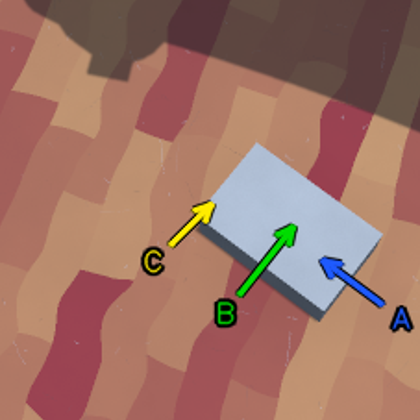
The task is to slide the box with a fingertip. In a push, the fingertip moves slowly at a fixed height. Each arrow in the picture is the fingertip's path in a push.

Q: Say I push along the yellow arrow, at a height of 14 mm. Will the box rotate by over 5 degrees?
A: Yes
